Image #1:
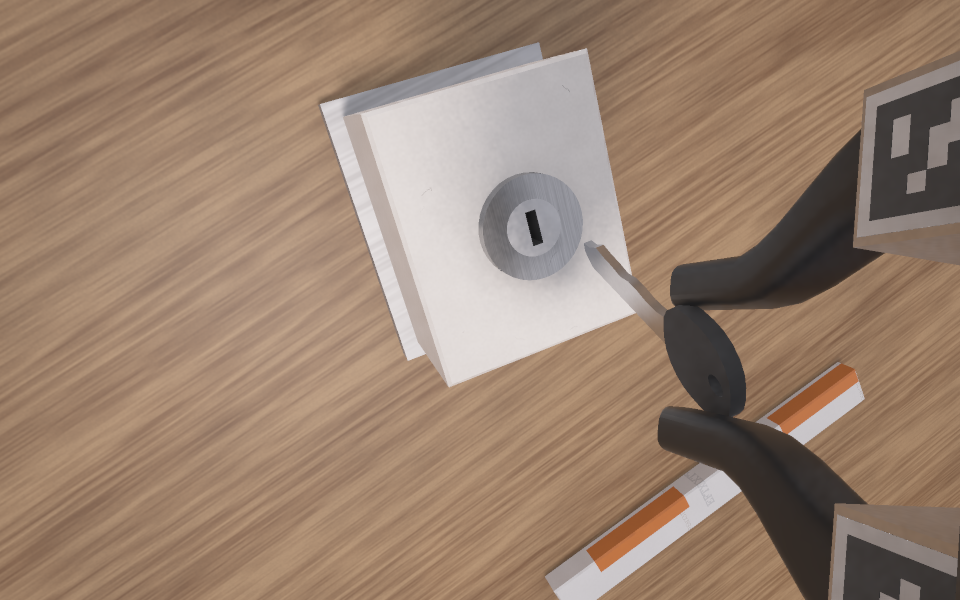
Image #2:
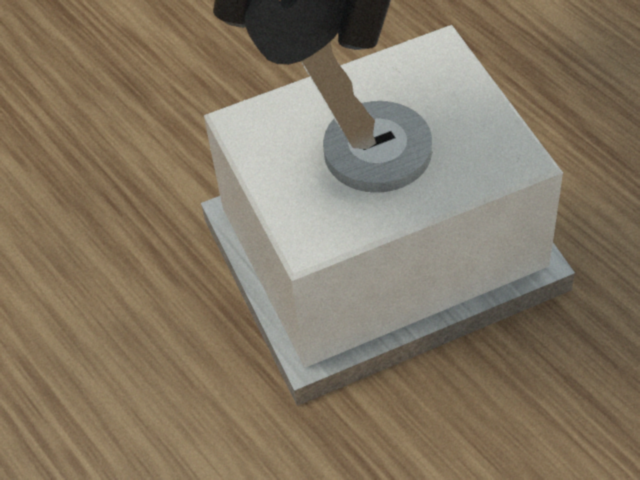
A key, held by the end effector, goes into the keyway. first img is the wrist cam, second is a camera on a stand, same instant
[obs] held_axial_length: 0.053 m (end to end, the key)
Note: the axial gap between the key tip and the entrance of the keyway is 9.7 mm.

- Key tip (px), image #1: [588, 245]
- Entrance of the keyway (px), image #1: [534, 227]
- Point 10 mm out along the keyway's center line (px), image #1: [551, 234]
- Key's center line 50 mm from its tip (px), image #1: [727, 386]
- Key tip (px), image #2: [369, 143]
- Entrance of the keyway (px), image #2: [377, 140]
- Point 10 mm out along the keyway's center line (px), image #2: [376, 110]
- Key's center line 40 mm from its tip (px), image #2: [302, 25]
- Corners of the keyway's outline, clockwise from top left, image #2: [358, 142], [391, 130], [396, 138], [363, 150]
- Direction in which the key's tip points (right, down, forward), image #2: [0.35, 0.50, 0.79]
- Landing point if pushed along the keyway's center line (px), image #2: [370, 172]
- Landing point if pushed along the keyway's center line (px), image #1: [569, 238]
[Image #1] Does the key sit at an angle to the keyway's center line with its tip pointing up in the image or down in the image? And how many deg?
Up, 15 deg
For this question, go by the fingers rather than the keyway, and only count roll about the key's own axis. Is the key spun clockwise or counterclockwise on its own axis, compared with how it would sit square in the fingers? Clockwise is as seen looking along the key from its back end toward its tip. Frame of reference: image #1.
Counterclockwise
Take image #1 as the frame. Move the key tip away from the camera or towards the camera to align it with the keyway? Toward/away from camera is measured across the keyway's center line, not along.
Towards
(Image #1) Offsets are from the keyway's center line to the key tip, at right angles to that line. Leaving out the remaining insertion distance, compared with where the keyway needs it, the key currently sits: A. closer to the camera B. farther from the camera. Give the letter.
B
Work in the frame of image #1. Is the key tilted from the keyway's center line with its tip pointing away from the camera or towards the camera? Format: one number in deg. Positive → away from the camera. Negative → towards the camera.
-8
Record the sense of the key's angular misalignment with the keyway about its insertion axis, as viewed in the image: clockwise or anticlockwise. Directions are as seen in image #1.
anticlockwise
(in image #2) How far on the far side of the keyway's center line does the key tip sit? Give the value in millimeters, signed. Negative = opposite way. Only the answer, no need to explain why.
-9.4
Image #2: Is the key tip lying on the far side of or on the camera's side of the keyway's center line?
Camera's side
